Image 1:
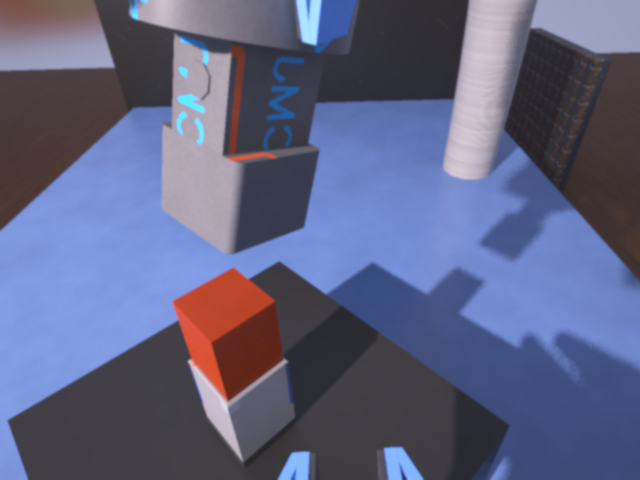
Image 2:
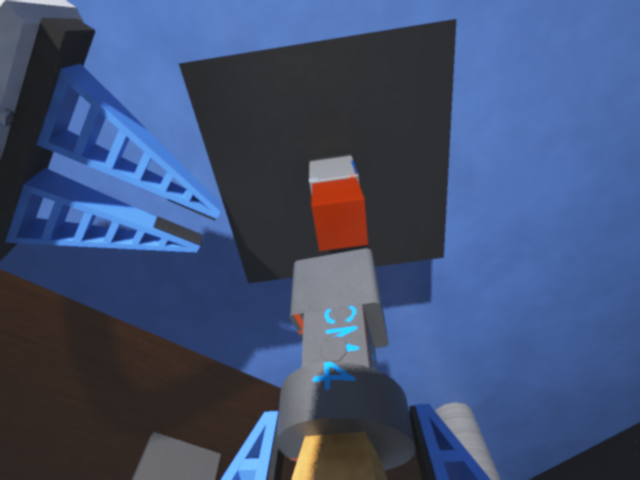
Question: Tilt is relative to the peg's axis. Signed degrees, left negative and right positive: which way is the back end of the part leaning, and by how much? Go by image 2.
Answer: -3.3°
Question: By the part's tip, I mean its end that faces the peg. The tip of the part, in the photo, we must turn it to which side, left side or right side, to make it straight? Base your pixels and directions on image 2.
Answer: left
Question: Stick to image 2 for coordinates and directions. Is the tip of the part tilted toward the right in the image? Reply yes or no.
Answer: yes
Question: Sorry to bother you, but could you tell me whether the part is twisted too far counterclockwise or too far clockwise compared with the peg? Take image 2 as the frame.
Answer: Counterclockwise
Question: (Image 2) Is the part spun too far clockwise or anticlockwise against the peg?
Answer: anticlockwise
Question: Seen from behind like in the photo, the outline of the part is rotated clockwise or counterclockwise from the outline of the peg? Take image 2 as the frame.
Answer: counterclockwise
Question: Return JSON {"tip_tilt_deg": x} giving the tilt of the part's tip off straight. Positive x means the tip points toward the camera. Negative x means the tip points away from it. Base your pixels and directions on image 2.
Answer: {"tip_tilt_deg": 14.8}
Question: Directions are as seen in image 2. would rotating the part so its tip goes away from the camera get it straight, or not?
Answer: yes
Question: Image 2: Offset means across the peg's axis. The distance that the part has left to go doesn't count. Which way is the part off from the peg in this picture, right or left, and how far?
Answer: Left, 4 mm
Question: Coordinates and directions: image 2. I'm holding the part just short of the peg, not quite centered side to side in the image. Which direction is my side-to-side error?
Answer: Leftward.
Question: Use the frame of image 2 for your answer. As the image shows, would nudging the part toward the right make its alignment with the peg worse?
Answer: No
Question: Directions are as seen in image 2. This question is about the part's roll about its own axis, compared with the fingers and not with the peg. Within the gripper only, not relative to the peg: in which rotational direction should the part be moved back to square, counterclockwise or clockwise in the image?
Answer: Clockwise
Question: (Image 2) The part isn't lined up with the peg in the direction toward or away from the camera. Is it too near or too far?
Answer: Too far
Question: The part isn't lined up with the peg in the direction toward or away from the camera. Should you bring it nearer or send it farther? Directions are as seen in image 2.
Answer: Nearer
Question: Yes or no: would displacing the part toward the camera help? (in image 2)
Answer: Yes
